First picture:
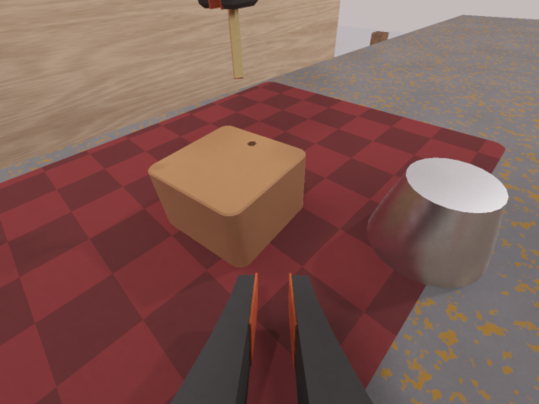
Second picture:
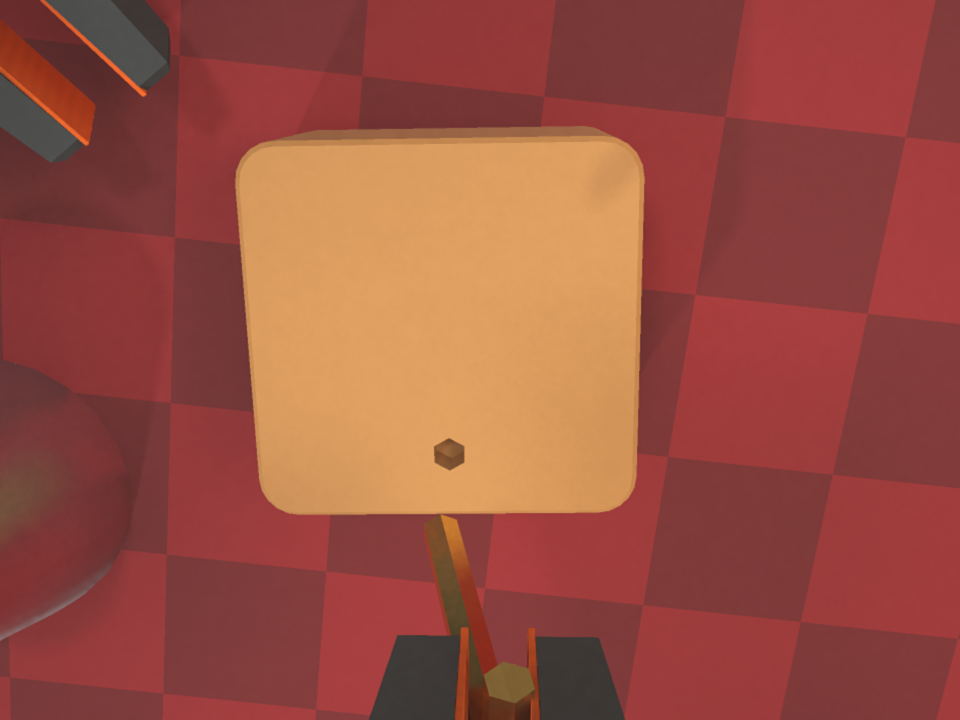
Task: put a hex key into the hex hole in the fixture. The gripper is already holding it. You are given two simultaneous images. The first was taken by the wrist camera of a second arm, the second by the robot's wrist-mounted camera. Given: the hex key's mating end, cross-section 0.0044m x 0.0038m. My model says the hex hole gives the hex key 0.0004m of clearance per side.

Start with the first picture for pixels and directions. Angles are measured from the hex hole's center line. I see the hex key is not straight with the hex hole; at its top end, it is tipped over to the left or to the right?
It is tipped to the right.

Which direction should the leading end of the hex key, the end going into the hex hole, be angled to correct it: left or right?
right

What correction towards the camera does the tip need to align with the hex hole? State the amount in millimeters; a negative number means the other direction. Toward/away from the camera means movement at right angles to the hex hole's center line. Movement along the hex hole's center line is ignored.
-2.0

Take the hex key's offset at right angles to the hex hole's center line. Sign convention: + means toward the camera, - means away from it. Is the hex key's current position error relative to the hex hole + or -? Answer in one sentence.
The error is +.

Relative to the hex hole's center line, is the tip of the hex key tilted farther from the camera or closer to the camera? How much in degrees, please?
Closer, 20.1°

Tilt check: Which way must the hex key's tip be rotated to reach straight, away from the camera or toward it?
The tip must be rotated 20.1° away from the camera.
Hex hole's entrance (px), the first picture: [251, 143]
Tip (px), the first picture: [238, 78]
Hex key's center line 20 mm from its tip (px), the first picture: [234, 23]
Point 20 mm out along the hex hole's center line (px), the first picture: [248, 105]
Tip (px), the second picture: [440, 527]
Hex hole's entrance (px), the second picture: [449, 454]
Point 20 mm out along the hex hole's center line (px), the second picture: [441, 509]
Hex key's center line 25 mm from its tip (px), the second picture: [483, 696]
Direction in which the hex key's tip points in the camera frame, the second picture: [-0.20, -0.50, 0.84]
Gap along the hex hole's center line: 32.7 mm
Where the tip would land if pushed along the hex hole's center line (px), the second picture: [453, 433]
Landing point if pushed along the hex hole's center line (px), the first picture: [246, 146]

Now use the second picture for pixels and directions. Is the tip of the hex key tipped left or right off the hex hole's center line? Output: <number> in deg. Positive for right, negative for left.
-14.8
